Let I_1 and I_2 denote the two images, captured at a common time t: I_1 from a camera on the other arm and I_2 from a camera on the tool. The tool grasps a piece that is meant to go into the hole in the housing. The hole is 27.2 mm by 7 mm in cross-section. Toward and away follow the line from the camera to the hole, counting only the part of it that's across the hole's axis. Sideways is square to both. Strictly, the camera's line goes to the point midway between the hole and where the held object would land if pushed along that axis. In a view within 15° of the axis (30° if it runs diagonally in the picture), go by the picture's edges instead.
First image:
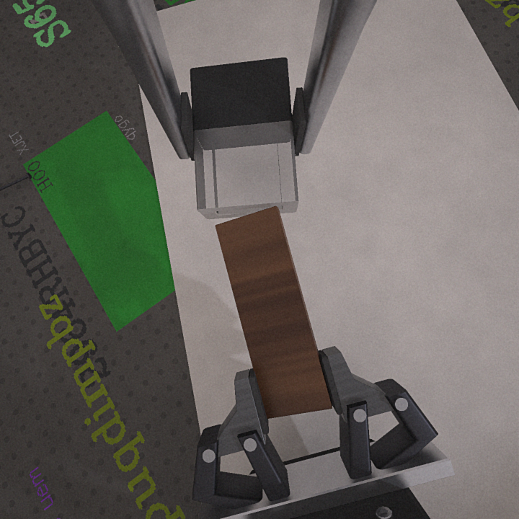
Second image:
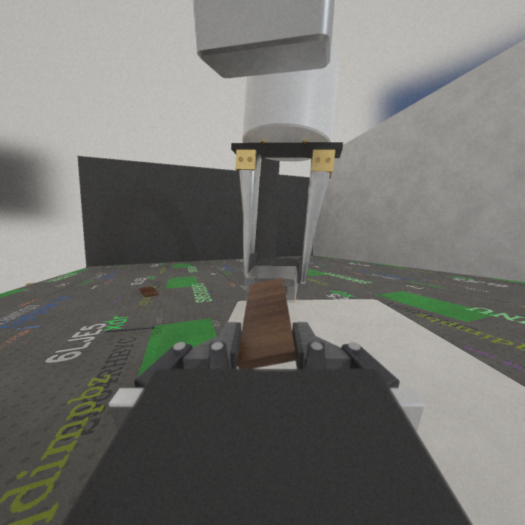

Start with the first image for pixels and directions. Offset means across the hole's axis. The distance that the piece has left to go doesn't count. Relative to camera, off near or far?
Near

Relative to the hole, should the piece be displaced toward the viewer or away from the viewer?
Away from the viewer

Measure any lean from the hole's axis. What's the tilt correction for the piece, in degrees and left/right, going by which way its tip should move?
11° right

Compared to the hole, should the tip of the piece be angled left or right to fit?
Right.

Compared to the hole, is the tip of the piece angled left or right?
Left.

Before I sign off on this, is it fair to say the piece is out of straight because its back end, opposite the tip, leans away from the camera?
Yes

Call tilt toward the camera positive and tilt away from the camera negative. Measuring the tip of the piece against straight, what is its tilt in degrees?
+2°

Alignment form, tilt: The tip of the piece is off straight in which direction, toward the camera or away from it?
The tip is off straight by 2° toward the camera.

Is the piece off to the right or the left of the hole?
It's off to the left.

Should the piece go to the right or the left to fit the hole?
It should go to the right.

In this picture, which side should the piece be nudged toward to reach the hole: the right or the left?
It should be nudged toward the right.
